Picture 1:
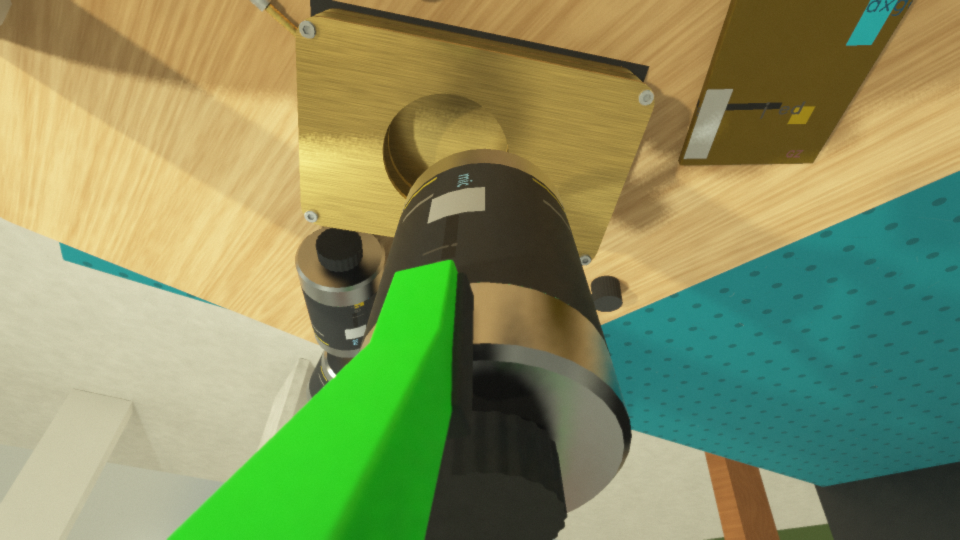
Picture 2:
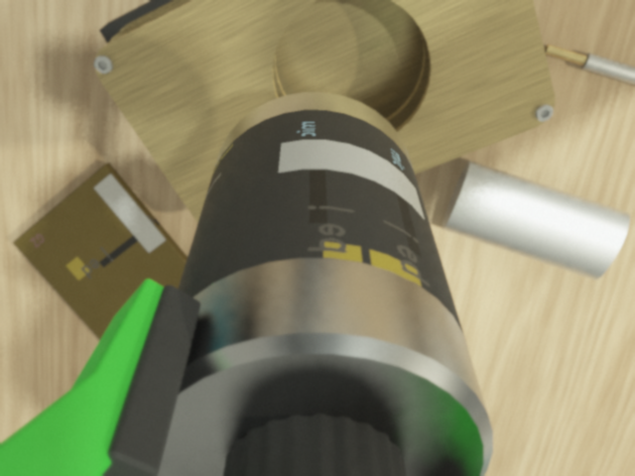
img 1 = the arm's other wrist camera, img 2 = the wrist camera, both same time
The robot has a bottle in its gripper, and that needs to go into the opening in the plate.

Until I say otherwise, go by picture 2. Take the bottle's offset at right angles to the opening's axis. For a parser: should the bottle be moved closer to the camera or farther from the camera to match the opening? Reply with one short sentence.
It should be moved closer to the camera.

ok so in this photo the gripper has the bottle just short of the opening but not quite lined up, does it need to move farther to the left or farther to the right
farther to the right

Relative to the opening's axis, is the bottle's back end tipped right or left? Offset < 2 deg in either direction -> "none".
none

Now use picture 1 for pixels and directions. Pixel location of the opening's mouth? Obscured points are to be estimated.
(445, 158)

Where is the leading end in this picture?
(483, 224)

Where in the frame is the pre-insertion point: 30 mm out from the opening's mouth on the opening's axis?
(441, 185)

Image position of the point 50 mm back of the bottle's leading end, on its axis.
(483, 312)

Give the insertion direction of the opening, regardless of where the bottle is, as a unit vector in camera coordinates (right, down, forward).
[0.00, -0.57, 0.82]

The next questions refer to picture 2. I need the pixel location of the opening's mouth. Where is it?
(351, 75)

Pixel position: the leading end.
(313, 184)

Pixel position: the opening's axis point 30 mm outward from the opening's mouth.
(355, 105)

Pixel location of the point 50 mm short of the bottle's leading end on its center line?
(314, 292)

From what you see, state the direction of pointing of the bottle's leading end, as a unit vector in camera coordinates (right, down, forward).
[-0.01, -0.57, 0.82]

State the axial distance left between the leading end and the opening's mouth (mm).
65.5 mm

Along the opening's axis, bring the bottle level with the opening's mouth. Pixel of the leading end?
(314, 102)

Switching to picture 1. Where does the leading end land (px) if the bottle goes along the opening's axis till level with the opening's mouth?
(482, 157)

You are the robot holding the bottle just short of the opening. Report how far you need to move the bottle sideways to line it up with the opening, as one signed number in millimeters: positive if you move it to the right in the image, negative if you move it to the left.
-17.5 mm

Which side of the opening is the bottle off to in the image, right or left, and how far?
Right, 17.5 mm
